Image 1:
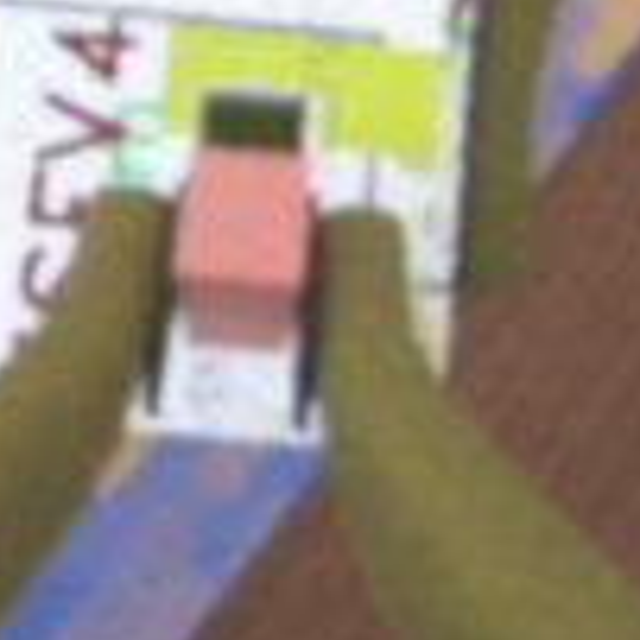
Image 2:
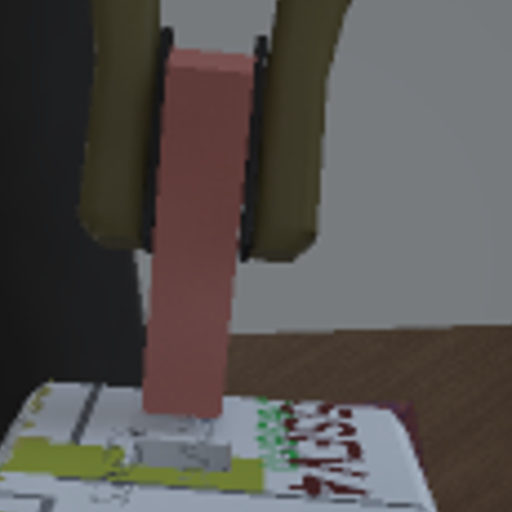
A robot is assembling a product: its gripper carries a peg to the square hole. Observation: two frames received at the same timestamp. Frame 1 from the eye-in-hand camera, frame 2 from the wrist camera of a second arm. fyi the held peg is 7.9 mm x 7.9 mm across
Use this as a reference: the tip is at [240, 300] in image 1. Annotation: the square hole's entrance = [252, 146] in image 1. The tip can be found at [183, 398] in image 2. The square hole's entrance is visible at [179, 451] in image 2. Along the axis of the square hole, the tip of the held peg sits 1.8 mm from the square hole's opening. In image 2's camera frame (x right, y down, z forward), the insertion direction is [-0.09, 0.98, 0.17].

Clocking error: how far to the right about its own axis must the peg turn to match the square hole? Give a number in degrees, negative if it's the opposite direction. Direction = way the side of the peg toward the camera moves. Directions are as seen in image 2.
0.0
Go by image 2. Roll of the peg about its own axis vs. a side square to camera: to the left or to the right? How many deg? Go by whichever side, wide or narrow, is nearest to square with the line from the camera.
left, 1.4 deg
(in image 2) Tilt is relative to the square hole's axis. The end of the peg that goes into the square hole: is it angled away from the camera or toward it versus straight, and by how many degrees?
Away from the camera, 10.7°
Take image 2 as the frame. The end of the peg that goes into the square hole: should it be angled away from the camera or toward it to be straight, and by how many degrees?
Toward the camera, 10.7°
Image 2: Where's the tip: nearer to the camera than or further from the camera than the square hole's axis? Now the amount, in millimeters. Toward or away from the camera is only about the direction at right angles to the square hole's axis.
further, 12.1 mm
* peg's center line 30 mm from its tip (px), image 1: [243, 230]
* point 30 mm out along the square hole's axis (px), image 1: [252, 129]
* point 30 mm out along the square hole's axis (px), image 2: [205, 131]
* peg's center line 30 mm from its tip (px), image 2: [207, 112]
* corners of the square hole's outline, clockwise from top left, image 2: [135, 433], [228, 441], [226, 471], [126, 463]
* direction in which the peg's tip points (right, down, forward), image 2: [-0.10, 0.93, 0.34]
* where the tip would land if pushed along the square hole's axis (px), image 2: [182, 415]
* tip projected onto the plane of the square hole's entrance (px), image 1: [240, 299]
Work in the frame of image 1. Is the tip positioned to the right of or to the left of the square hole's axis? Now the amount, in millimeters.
left, 0.8 mm
